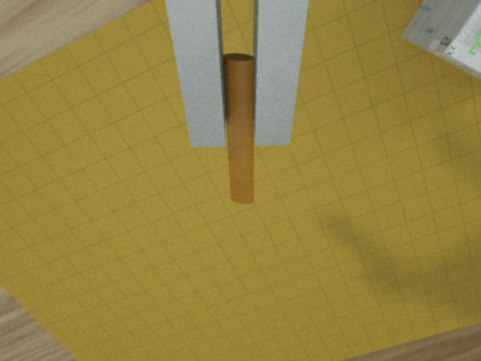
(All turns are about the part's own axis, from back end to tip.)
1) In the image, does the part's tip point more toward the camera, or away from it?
Away

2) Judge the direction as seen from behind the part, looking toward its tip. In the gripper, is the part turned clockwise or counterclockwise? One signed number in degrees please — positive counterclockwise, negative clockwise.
-12.0

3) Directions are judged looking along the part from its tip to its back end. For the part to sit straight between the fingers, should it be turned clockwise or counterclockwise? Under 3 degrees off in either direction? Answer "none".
Clockwise
